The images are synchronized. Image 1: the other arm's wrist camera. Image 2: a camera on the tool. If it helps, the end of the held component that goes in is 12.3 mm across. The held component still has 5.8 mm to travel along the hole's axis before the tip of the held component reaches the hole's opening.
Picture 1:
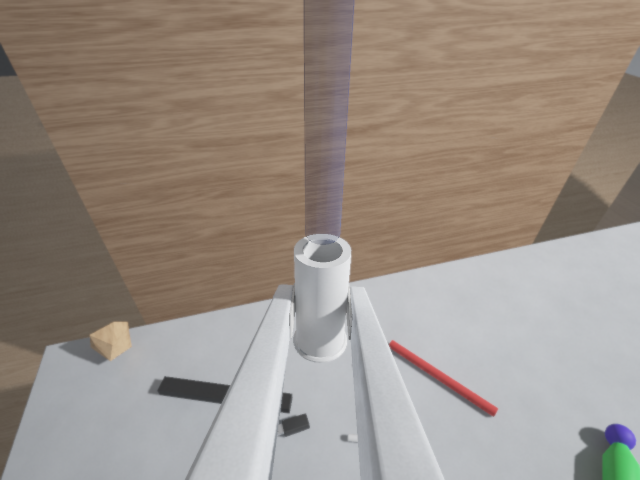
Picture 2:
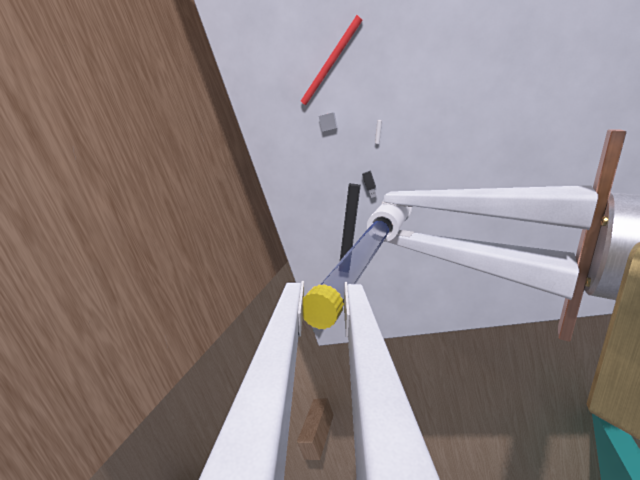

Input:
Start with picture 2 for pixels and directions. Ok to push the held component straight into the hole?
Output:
Yes. It's lined up and straight, so push it straight in.

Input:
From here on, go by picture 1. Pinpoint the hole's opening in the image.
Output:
x=322, y=249

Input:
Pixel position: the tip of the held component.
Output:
x=322, y=235

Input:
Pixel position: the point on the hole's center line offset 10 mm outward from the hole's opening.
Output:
x=323, y=226

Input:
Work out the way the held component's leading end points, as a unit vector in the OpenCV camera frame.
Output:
[-0.02, 0.82, 0.57]

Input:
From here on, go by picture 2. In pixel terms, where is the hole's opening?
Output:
x=382, y=226

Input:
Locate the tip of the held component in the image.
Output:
x=379, y=229

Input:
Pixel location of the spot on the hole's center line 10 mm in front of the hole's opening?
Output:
x=378, y=231

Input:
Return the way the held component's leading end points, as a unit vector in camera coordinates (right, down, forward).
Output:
[0.37, -0.32, 0.87]

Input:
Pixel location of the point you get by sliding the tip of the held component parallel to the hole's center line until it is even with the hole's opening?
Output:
x=381, y=227

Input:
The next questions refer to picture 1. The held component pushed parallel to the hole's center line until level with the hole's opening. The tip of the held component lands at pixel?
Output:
x=322, y=249
